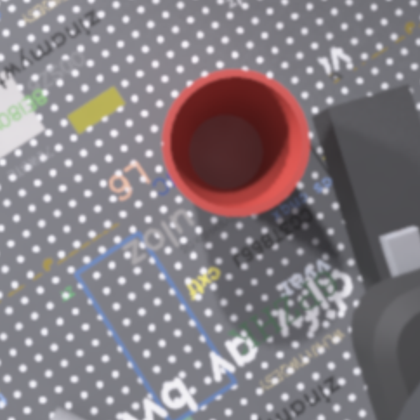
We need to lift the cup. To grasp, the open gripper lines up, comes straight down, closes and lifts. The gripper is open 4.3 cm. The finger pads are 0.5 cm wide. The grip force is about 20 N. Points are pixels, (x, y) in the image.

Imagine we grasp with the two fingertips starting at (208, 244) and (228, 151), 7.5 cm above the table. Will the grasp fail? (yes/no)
no
